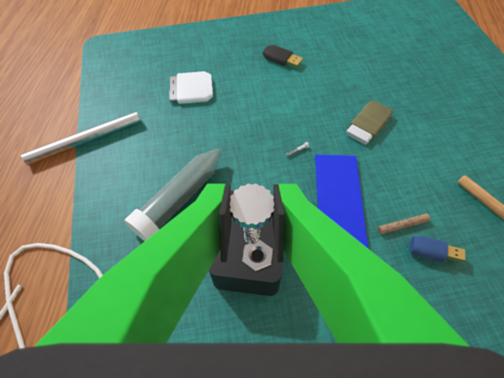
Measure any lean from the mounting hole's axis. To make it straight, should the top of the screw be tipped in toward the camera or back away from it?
It should be tipped 3 degrees back away from the camera.

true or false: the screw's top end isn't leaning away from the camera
true

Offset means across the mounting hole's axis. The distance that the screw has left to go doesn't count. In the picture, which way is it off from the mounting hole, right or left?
left

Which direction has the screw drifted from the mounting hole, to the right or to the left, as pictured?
It has drifted to the left.

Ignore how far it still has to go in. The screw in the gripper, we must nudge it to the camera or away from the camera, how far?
Away from the camera, 6.7 mm.
